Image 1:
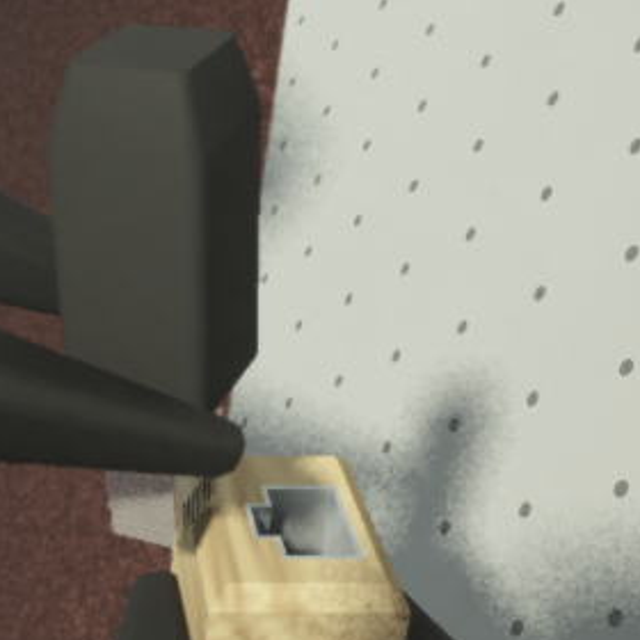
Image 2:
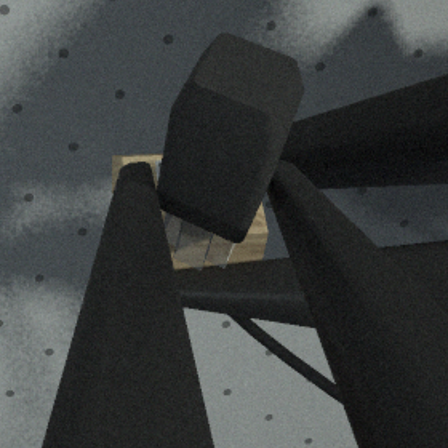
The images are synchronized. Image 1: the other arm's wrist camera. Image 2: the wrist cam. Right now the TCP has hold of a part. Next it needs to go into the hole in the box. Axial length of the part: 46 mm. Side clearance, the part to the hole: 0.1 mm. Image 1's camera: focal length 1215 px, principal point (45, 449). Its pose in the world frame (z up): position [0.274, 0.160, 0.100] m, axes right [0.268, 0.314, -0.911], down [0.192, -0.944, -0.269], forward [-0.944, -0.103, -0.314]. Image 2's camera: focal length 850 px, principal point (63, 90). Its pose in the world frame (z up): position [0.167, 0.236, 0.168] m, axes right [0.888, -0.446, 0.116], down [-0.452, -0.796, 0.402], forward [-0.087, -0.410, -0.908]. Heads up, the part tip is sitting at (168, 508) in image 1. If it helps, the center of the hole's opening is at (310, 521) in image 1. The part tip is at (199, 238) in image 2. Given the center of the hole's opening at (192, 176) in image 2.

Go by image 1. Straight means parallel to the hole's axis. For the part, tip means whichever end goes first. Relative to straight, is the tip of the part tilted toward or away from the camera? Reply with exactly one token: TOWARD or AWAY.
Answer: AWAY
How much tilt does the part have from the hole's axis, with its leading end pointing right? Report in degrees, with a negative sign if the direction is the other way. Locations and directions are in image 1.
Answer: +4
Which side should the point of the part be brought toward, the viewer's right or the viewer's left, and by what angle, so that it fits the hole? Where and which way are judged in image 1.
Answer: The viewer's left, 4°
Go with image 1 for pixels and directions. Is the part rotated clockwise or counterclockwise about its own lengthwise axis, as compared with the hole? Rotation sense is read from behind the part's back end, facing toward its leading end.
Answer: Clockwise
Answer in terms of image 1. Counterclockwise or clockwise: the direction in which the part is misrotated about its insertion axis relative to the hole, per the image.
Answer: clockwise
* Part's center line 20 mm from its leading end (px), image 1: (162, 332)
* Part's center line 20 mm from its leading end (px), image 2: (216, 176)
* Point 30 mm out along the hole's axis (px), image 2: (203, 61)
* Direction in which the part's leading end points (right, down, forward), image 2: [-0.01, 0.61, 0.79]
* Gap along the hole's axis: 1 mm
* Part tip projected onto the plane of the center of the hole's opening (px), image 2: (198, 242)
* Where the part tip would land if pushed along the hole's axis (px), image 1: (167, 518)
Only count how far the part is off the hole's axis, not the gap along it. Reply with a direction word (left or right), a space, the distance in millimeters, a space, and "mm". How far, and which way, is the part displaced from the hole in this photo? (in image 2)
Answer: right 2 mm
